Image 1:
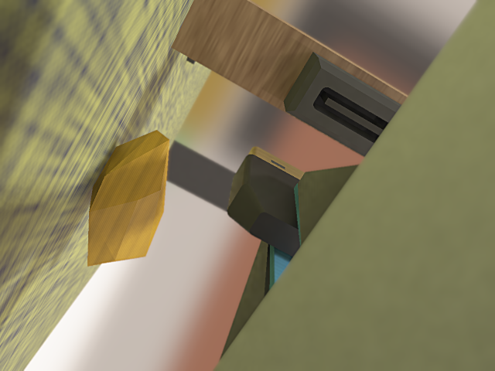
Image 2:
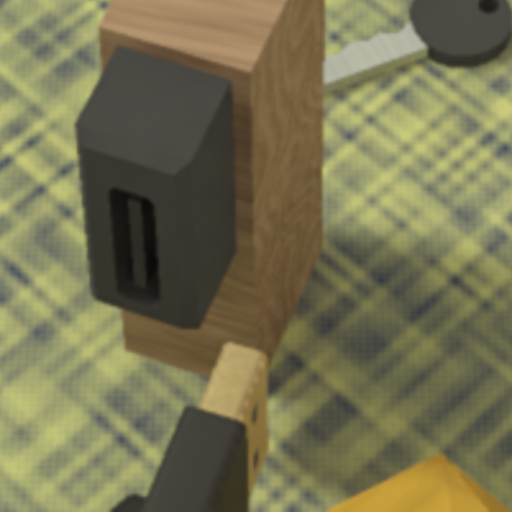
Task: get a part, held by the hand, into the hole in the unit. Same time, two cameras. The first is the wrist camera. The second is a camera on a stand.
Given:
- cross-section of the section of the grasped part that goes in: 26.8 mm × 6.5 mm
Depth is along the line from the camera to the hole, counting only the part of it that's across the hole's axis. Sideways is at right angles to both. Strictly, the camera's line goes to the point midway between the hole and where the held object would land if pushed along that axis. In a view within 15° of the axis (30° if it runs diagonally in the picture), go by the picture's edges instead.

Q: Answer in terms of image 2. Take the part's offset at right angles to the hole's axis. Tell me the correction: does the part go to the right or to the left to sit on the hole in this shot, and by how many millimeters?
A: To the left, 23.8 millimeters

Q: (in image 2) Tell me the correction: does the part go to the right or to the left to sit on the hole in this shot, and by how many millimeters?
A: To the left, 23.8 millimeters

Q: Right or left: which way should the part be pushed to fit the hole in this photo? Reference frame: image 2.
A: It should be pushed to the left.

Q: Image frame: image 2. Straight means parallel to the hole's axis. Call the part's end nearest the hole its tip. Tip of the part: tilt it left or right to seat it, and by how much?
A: Right by 2°

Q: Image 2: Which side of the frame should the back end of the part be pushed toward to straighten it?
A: Left

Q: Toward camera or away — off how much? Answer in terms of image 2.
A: 4.4 mm away from the camera.

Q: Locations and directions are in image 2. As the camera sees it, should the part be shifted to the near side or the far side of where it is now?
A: the near side

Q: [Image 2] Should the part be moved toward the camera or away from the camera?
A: toward the camera
